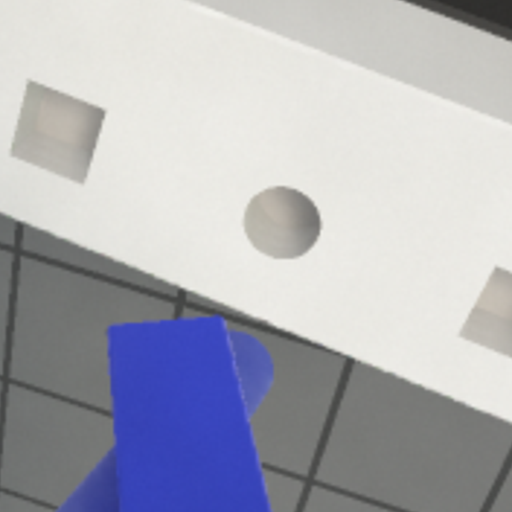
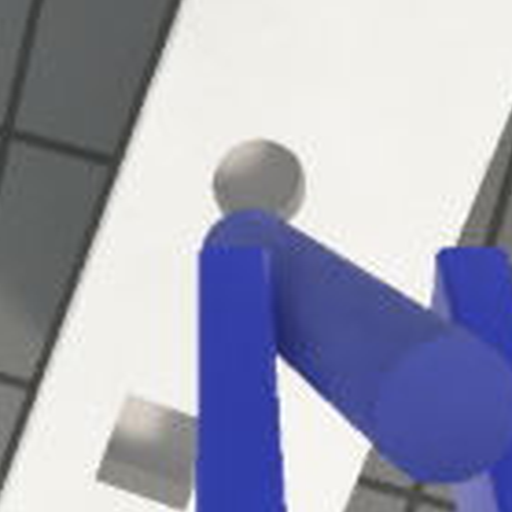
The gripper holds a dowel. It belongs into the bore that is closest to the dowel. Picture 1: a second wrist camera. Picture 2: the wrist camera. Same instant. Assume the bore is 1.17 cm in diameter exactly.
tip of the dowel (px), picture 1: (233, 369)
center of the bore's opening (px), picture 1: (281, 223)
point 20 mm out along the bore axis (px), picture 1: (254, 280)
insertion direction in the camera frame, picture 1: [0.33, -0.53, 0.78]
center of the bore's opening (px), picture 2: (259, 185)
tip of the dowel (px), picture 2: (248, 258)
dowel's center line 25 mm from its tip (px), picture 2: (314, 308)
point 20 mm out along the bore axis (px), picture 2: (265, 210)
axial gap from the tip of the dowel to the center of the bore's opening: 40.8 mm
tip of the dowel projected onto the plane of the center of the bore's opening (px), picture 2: (239, 199)
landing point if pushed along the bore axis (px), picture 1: (292, 239)

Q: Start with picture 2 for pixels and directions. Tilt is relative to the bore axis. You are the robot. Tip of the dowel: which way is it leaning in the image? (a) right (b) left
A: b

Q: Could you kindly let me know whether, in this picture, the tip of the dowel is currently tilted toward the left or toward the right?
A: The tip is tilted toward the left.

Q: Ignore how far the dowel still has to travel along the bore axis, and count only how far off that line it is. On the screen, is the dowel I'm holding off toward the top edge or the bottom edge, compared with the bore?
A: bottom

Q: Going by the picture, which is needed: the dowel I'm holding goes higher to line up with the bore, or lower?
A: higher

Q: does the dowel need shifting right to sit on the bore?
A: yes

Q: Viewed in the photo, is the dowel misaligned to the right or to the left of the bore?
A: Left
